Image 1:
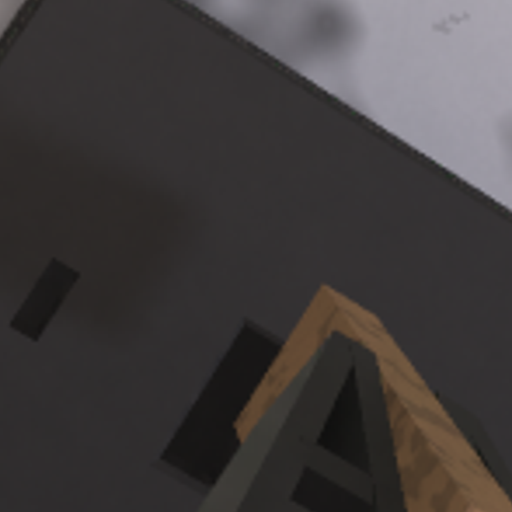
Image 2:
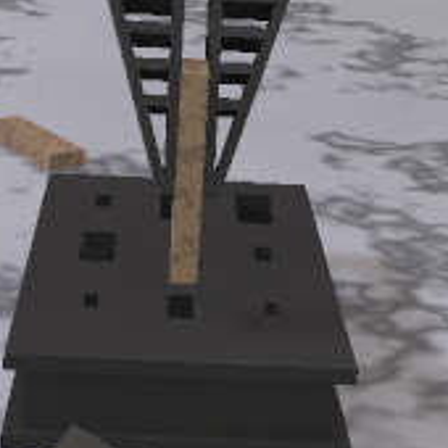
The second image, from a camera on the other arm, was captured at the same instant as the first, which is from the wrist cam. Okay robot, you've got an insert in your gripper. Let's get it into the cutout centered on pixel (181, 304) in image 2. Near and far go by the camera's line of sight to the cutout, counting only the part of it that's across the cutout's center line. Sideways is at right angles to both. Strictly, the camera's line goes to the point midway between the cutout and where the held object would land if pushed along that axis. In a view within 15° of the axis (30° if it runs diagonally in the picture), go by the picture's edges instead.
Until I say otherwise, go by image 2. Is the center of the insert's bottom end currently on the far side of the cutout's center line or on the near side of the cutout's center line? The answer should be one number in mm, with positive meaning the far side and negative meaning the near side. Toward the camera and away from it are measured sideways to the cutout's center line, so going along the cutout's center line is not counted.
-7.1
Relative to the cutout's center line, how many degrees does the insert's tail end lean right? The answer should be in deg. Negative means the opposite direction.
0
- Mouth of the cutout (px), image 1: (229, 409)
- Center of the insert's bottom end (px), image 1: (305, 369)
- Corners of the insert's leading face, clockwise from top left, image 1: (323, 283), (375, 315), (288, 455), (234, 424)
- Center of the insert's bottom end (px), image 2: (183, 271)
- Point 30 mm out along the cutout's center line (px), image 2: (191, 144)
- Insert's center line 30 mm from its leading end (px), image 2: (192, 104)
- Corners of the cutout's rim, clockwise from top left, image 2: (168, 291), (194, 292), (195, 317), (168, 316)
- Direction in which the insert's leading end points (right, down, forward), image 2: [-0.06, 0.98, 0.19]
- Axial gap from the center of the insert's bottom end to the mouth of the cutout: 9.1 mm
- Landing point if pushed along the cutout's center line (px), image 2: (180, 320)
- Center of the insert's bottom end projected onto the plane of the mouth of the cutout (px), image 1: (285, 329)
